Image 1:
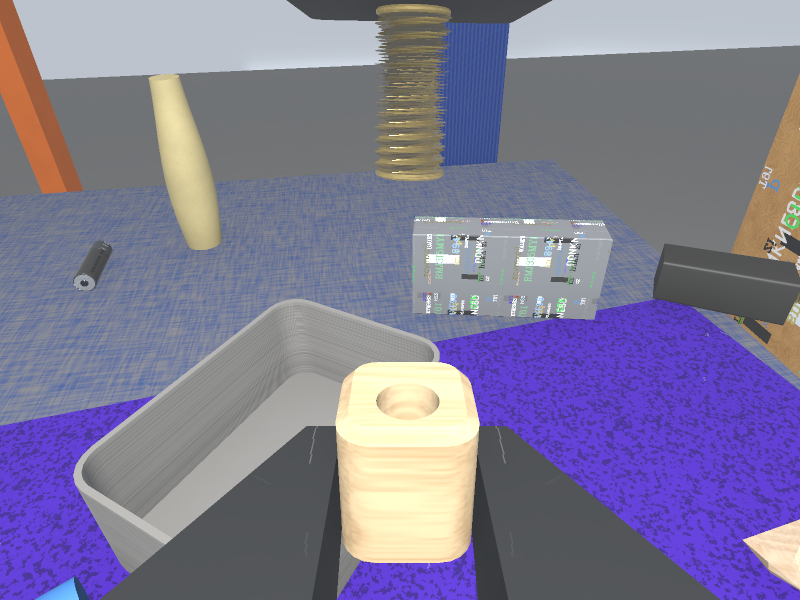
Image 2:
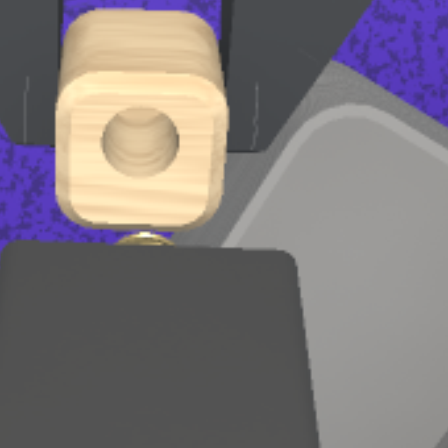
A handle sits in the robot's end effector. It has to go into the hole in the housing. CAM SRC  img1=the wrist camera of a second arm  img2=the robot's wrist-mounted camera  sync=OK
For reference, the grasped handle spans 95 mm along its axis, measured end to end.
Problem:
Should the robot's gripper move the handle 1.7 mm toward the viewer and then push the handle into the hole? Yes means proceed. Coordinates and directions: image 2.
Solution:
No. That move goes the wrong way. Move the handle 1.7 mm away from the viewer. Then push it straight in.
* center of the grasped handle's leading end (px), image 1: [409, 175]
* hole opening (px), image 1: [407, 400]
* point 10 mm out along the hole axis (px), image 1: [408, 350]
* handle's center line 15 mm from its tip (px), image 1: [412, 59]
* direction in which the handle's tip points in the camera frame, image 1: [-0.02, 0.93, 0.38]
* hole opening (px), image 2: [140, 142]
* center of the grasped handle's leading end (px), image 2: [144, 266]
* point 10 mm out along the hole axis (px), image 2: [141, 172]
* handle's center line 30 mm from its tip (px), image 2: [142, 419]
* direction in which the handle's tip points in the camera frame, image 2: [0.03, -0.59, 0.81]
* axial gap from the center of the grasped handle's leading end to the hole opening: 39.4 mm
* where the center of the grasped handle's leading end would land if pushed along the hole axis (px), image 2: [141, 131]
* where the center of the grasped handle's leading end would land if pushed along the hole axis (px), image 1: [407, 406]

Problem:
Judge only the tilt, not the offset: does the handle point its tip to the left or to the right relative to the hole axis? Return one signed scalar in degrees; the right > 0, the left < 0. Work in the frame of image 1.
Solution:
-1
